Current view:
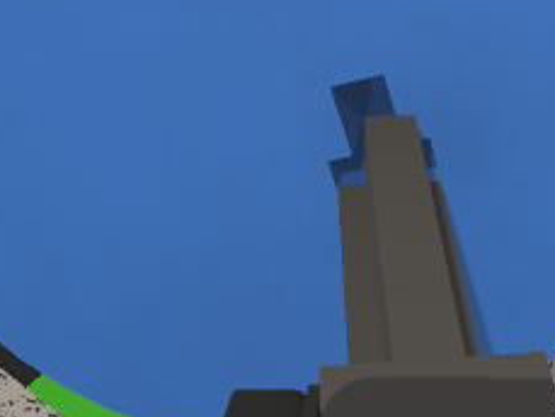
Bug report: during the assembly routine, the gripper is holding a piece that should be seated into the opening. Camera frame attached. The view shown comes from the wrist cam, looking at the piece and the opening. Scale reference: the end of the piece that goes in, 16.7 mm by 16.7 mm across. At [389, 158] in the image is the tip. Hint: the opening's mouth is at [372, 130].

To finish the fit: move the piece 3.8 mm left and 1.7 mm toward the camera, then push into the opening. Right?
Not yet. Swing the piece's back end 11° left and 6° toward the camera, pivoting on its tip. Turn it 16° counterclockwise, as seen from its back end. Then make that move, and slide it straight in.

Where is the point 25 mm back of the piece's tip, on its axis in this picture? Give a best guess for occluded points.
[402, 245]

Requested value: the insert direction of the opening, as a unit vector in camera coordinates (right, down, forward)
[-0.03, -0.40, 0.91]

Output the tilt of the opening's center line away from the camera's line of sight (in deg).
20

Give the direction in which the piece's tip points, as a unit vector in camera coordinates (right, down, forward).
[-0.18, -0.53, 0.83]
